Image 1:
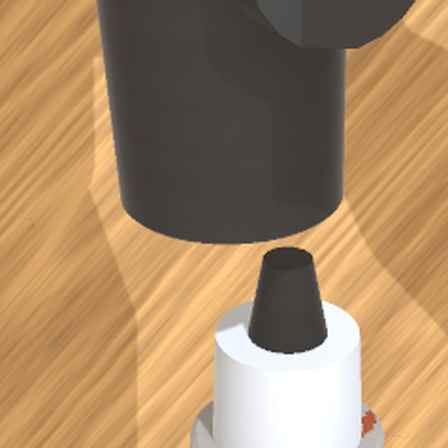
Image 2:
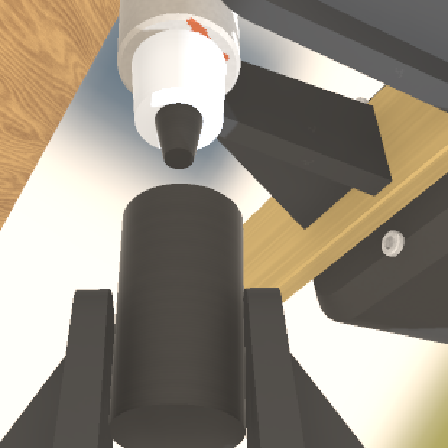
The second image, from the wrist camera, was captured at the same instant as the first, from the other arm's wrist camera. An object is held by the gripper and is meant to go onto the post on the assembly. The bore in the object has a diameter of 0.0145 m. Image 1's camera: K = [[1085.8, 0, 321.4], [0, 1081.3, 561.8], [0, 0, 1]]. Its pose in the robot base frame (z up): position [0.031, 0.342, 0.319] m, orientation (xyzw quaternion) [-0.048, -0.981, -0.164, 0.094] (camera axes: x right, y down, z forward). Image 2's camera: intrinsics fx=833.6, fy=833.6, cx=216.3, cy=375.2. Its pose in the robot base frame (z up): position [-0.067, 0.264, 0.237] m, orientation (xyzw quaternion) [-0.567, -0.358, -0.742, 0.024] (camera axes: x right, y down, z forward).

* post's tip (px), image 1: (287, 258)
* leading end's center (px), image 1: (232, 196)
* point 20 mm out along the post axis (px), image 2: (178, 281)
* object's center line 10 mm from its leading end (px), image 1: (225, 56)

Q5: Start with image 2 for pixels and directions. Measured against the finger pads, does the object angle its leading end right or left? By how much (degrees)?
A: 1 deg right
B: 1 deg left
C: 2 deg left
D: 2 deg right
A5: D
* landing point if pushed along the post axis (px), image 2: (182, 183)
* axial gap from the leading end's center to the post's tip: 6.7 mm
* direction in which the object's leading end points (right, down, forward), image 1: [-0.01, 0.74, 0.68]
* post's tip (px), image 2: (178, 158)
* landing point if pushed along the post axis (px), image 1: (235, 276)
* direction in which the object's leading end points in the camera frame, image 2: [0.00, -0.89, 0.46]

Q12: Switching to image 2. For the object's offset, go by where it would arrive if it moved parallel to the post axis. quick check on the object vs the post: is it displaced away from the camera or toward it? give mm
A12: away from the camera, 5.1 mm

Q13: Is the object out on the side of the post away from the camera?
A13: Yes
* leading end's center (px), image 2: (183, 221)
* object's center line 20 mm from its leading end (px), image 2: (179, 348)
